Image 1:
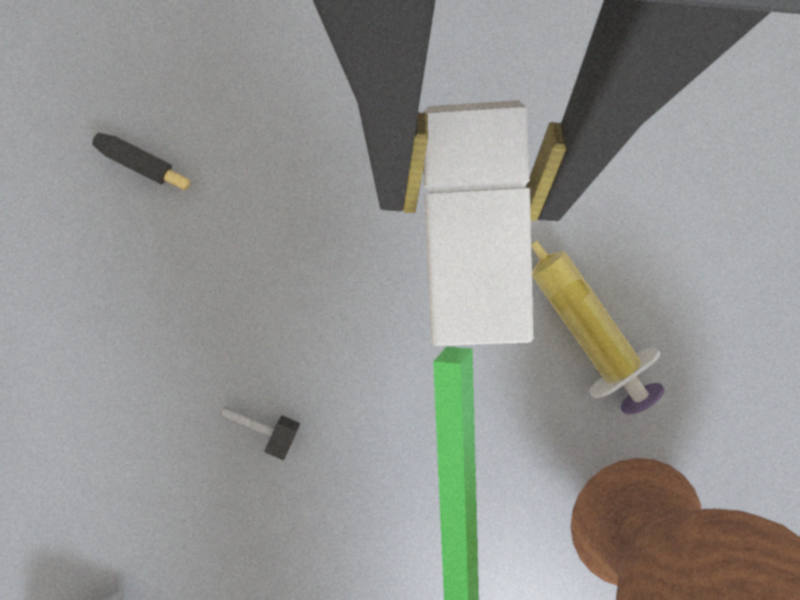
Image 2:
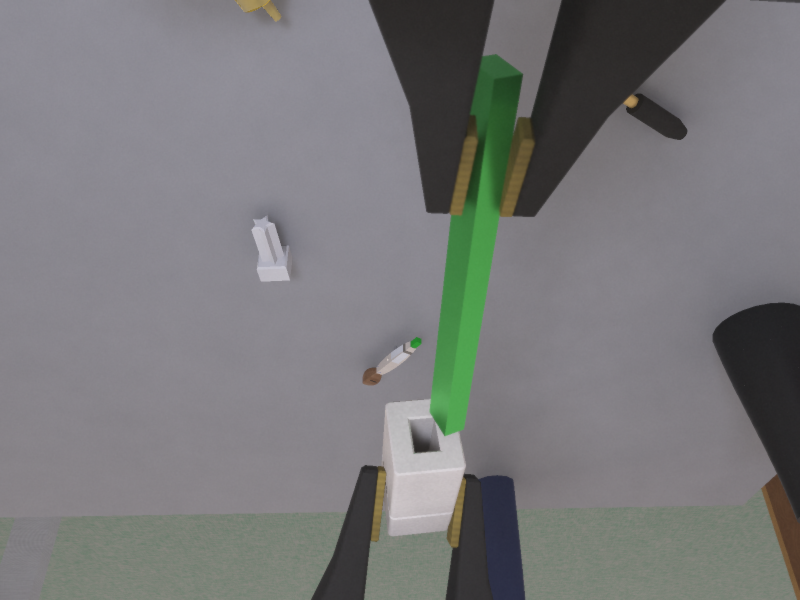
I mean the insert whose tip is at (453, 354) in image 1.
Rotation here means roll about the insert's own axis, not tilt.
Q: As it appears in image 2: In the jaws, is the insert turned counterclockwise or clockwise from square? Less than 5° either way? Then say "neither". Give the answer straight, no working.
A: counterclockwise
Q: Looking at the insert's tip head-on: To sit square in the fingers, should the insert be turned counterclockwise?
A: yes
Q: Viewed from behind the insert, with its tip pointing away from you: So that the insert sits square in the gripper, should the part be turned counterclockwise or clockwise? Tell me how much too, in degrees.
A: clockwise, 24°
